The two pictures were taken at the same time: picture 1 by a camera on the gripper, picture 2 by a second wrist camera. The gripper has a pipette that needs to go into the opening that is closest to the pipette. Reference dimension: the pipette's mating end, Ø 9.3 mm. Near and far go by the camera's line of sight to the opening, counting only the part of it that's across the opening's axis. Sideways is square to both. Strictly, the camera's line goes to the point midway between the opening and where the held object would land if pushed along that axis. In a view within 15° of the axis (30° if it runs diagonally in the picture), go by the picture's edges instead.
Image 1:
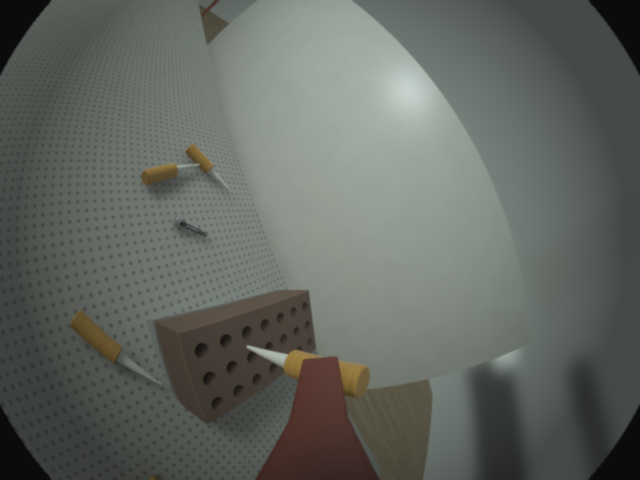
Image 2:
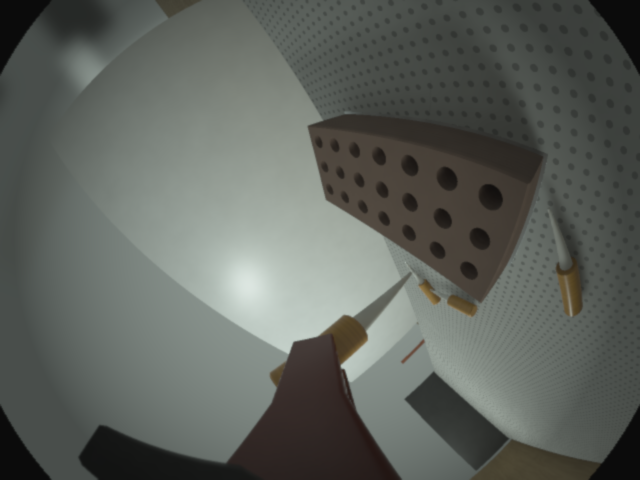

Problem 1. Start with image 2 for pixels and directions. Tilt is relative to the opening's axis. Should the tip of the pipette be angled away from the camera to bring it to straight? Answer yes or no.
no
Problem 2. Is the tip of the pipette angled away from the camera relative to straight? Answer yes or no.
yes
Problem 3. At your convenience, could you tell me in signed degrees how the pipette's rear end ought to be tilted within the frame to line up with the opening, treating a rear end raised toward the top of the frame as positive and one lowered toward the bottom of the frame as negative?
+6°
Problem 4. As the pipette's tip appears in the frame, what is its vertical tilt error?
Tip tilted up
